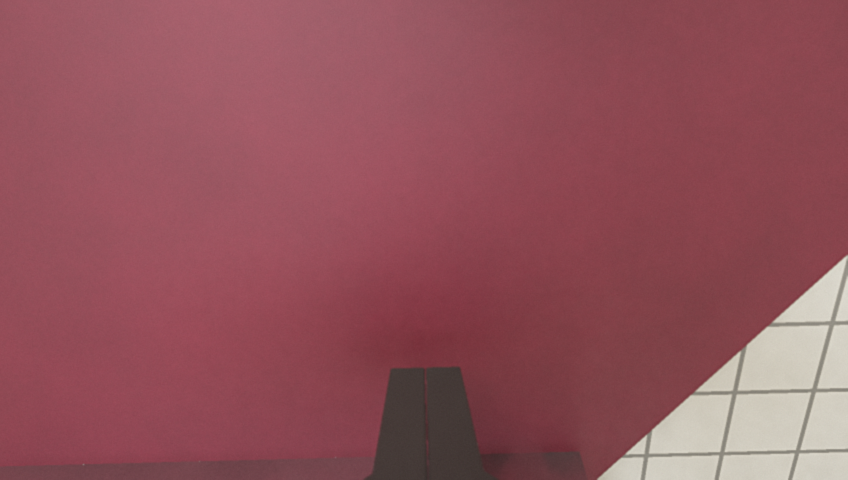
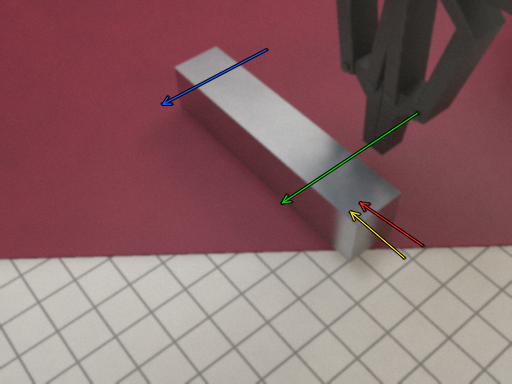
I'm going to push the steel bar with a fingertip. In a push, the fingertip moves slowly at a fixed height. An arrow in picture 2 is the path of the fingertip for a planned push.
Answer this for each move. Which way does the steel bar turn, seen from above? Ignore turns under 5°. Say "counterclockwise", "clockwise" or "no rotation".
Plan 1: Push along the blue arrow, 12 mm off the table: counterclockwise
